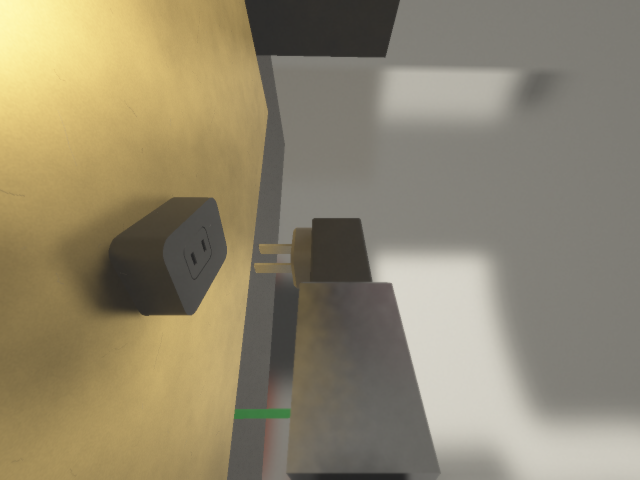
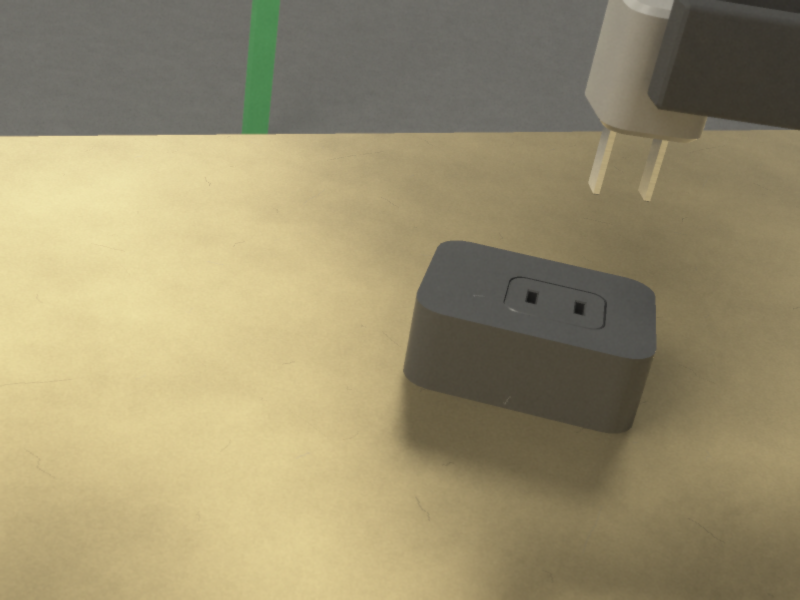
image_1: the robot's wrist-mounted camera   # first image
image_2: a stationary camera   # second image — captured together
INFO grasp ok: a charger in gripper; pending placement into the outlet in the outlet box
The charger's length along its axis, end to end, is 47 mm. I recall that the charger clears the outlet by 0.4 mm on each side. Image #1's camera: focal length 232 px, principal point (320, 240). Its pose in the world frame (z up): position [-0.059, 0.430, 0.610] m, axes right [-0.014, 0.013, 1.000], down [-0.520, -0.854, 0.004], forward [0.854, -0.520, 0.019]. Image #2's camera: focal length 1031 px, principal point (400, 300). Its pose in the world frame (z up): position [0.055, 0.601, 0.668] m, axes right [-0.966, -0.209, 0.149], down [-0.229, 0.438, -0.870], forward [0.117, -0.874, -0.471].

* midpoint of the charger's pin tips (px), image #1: (257, 258)
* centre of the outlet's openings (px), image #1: (199, 252)
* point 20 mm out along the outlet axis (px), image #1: (236, 252)
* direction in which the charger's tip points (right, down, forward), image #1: [-1.00, 0.00, 0.00]
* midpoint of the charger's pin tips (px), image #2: (618, 193)
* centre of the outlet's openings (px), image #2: (556, 302)
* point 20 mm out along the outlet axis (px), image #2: (573, 233)
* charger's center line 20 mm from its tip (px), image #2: (640, 115)
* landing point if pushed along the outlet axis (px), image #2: (586, 312)
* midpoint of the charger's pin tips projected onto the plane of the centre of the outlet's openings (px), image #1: (191, 258)
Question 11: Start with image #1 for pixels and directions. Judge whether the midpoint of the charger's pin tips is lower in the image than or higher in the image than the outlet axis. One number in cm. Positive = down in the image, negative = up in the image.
0.30
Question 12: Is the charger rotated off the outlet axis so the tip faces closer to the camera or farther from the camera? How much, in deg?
farther, 1.1 degrees
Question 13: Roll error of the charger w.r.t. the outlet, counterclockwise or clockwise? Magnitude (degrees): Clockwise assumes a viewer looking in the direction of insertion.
counterclockwise, 14.2 degrees
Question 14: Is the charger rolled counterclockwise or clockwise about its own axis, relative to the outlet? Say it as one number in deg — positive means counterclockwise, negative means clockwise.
14.2
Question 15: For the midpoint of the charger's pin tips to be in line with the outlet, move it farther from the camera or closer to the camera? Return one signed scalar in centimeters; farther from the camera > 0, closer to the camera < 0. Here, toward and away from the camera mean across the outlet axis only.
0.77
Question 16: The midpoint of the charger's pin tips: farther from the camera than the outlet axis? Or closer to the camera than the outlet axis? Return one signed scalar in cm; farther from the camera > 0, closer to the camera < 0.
-0.77
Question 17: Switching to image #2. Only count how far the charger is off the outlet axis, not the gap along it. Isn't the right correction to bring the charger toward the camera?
No
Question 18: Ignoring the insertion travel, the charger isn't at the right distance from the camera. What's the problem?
It's too close to the camera.
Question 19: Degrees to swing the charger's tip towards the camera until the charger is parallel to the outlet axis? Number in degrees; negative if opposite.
0.7
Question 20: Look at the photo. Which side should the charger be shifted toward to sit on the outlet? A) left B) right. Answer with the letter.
A
